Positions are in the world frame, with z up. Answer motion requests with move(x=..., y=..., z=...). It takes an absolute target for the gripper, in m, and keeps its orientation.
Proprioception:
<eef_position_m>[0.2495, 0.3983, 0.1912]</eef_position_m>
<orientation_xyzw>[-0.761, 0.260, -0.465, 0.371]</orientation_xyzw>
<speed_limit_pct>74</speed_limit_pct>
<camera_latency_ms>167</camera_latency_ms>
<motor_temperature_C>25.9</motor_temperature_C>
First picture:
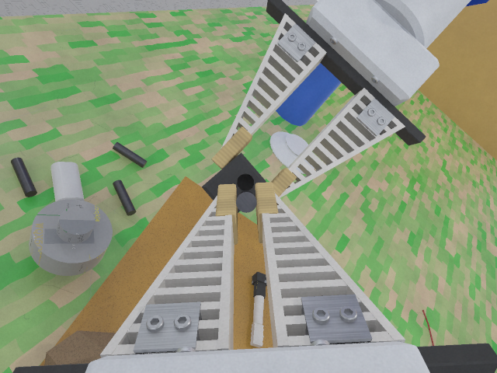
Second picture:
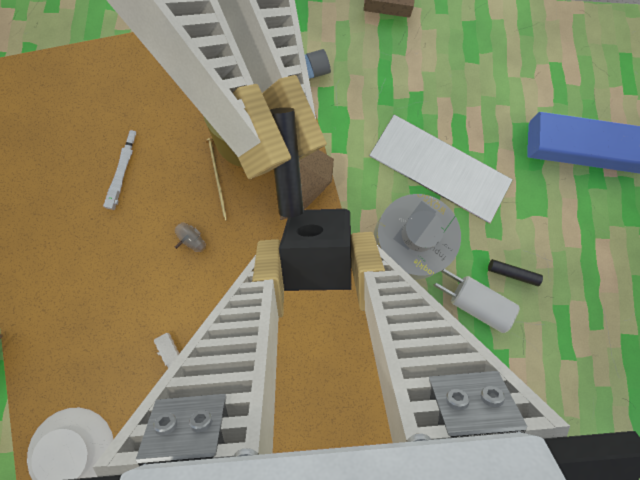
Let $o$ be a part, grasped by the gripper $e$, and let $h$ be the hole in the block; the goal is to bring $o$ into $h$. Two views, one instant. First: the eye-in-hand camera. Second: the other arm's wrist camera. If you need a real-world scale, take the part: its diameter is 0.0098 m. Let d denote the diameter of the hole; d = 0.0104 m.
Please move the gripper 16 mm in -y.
move(x=0.2495, y=0.3823, z=0.1912)
